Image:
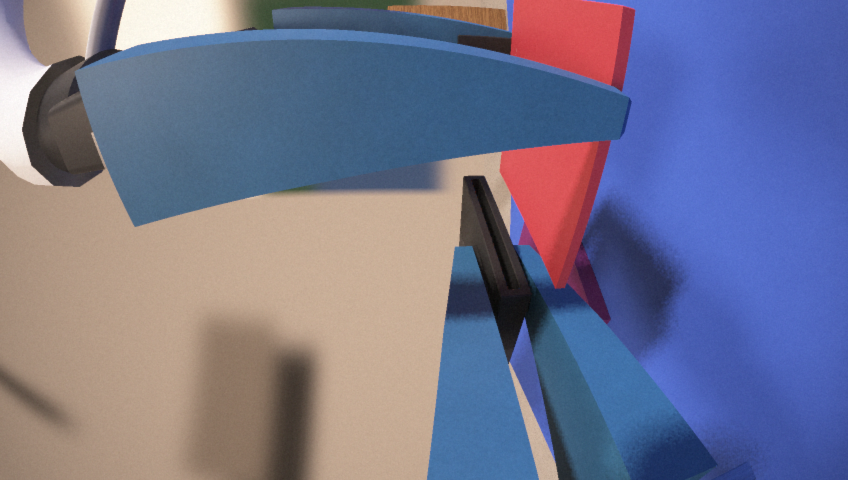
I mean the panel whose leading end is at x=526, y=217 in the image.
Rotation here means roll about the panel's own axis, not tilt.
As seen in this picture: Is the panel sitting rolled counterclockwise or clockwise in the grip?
Counterclockwise
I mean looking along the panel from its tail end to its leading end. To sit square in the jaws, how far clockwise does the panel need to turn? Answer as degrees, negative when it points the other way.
+9
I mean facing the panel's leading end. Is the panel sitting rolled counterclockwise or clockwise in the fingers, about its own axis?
Clockwise
